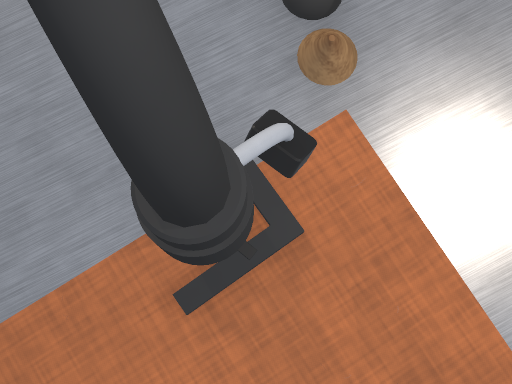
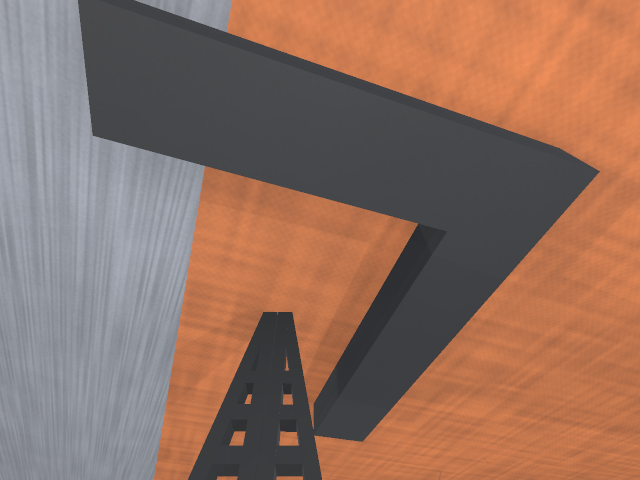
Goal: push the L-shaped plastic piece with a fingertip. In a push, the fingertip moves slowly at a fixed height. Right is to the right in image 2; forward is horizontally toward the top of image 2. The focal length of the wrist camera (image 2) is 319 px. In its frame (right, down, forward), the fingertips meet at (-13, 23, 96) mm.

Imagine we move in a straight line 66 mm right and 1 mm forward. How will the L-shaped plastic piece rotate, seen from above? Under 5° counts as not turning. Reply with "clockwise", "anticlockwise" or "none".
anticlockwise
